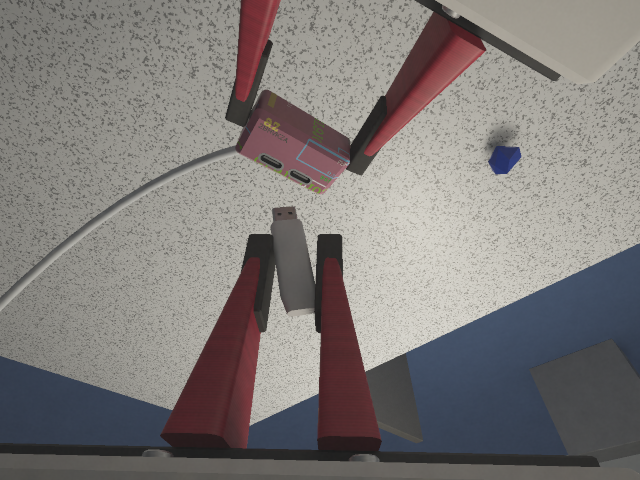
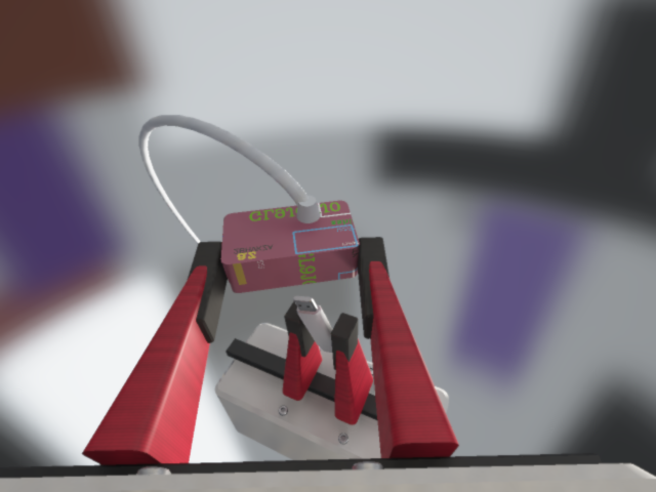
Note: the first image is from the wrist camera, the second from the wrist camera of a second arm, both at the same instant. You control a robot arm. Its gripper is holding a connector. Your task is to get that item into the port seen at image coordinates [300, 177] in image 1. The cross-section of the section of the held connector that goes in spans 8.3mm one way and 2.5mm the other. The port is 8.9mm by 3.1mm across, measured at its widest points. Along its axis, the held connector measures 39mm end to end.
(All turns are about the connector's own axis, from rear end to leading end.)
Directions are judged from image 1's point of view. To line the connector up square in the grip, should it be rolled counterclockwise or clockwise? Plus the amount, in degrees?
counterclockwise, 7°
